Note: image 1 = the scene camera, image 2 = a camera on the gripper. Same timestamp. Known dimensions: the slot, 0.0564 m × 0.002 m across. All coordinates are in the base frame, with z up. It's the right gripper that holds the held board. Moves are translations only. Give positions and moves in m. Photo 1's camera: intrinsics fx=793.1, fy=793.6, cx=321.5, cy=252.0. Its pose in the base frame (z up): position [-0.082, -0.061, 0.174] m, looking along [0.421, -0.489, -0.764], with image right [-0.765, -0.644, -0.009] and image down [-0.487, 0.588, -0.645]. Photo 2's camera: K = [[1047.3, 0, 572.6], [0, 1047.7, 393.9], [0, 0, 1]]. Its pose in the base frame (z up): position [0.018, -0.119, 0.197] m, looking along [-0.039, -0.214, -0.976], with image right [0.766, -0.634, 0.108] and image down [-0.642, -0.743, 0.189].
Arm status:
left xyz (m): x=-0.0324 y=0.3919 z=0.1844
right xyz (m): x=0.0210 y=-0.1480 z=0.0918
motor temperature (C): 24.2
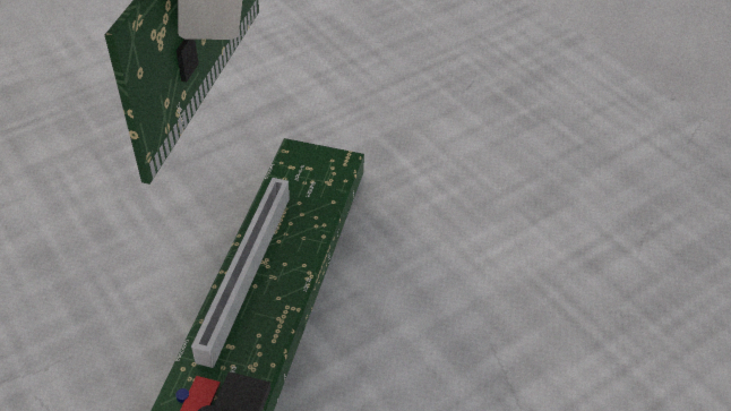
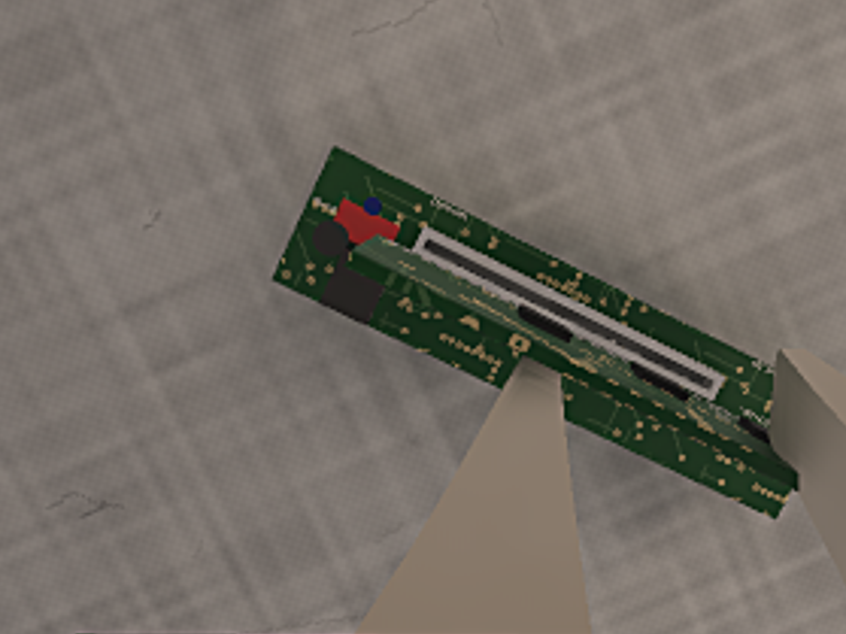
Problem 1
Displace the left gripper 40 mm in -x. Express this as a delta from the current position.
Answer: x=-0.0400 y=0.0000 z=0.0000
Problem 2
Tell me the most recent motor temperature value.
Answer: 24.2 C
